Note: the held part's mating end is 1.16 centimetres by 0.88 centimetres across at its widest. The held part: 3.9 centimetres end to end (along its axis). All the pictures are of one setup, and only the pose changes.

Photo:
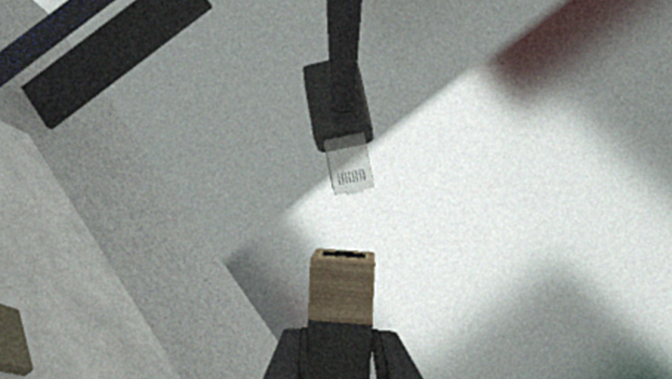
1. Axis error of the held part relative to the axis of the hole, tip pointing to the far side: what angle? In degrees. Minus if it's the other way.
-23
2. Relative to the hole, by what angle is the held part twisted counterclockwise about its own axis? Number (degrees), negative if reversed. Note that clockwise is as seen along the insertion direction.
-2

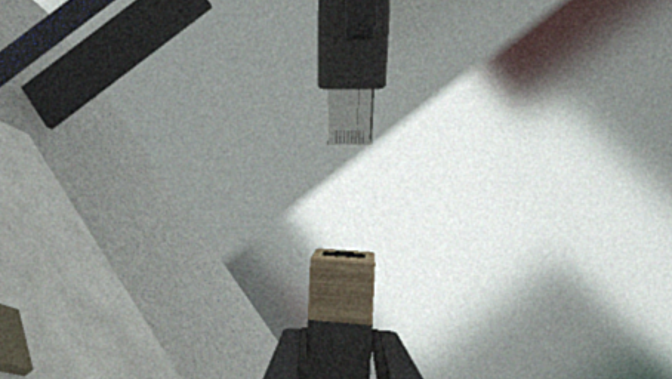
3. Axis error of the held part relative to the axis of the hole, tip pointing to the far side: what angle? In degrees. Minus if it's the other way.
+18
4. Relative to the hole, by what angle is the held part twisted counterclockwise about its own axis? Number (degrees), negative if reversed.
+6

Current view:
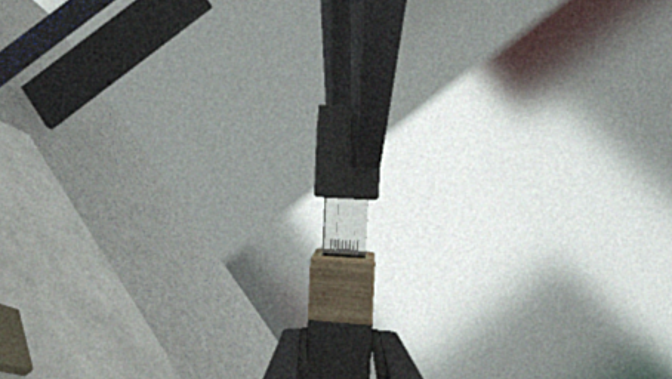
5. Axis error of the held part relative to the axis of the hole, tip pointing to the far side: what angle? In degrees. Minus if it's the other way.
0
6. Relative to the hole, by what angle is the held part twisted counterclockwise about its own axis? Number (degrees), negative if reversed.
0

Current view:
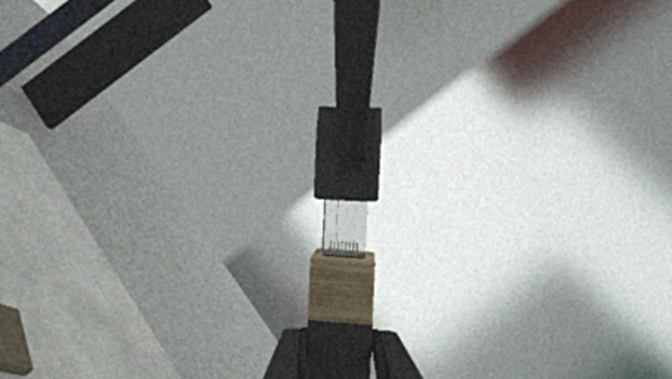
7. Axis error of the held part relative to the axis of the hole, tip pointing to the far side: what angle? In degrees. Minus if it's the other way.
0
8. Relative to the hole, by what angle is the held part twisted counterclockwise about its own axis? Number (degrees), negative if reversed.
0

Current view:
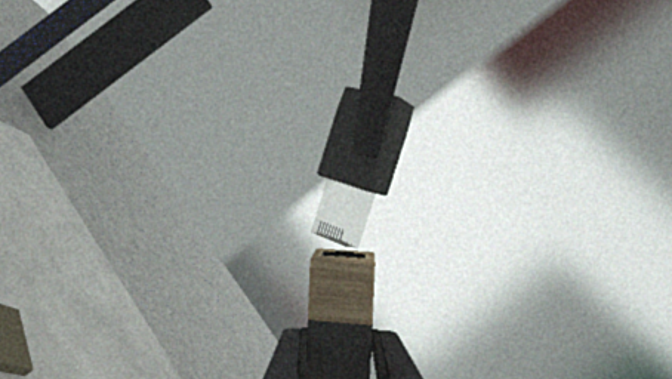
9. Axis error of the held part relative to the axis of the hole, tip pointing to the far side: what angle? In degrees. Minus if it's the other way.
-2
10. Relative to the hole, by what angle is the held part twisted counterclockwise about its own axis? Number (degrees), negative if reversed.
-30

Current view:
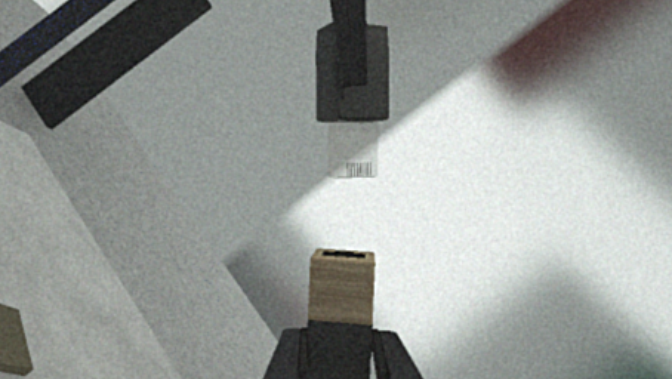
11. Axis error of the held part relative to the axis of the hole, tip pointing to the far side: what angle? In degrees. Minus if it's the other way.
0
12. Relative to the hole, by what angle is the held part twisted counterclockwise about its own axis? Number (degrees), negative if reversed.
+32

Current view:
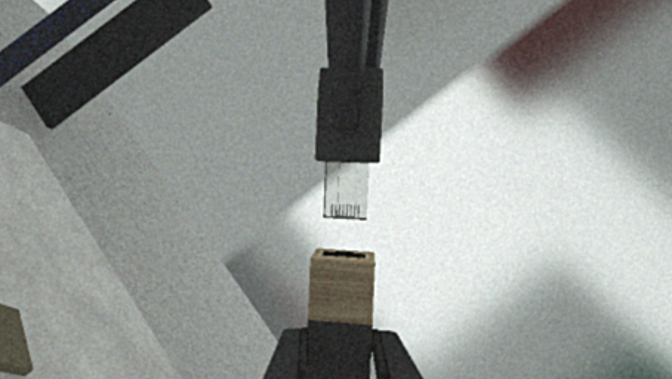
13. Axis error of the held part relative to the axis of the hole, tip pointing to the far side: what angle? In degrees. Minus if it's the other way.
0
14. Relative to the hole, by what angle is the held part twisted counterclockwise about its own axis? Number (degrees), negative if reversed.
0

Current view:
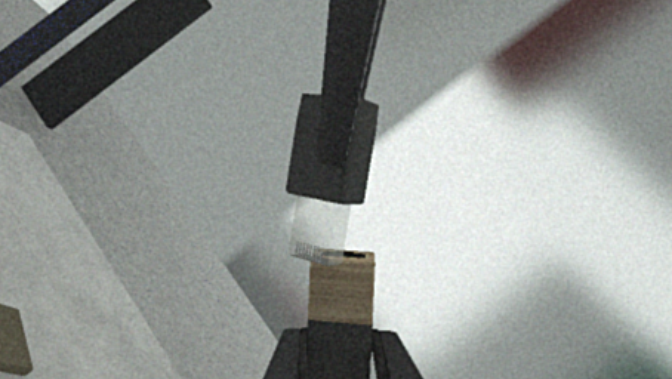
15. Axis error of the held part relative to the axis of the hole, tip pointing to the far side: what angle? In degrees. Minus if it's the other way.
-1
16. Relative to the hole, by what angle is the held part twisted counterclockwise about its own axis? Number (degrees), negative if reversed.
-27
